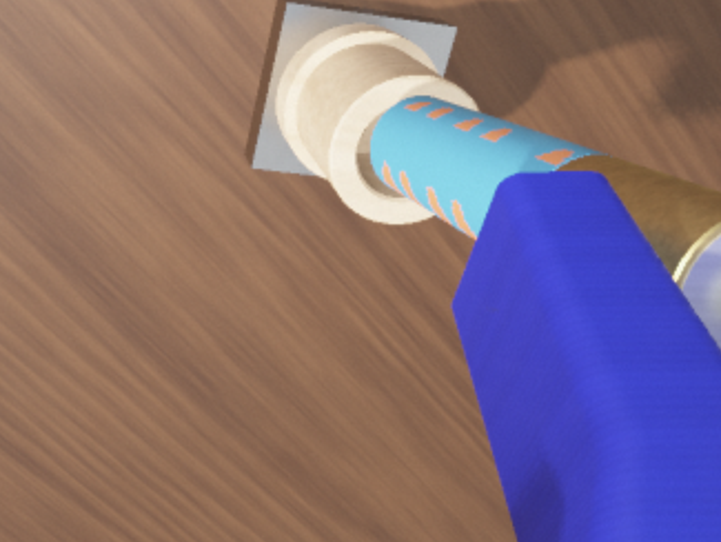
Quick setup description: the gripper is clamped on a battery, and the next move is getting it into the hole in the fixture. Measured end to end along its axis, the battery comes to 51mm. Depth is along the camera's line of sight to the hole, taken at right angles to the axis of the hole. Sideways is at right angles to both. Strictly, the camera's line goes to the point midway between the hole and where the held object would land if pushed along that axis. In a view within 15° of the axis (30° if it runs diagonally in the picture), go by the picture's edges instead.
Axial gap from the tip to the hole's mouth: 4.6 mm
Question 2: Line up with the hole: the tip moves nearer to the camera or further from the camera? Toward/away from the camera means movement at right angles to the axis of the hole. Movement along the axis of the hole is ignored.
Further
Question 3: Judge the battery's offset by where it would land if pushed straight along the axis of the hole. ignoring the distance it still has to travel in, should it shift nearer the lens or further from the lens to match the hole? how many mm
further from the lens, 3.2 mm
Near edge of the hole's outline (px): [375, 121]
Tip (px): [415, 144]
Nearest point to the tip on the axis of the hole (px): [421, 165]
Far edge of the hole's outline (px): [441, 183]
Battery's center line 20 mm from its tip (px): [505, 185]
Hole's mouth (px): [408, 153]
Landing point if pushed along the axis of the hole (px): [402, 132]
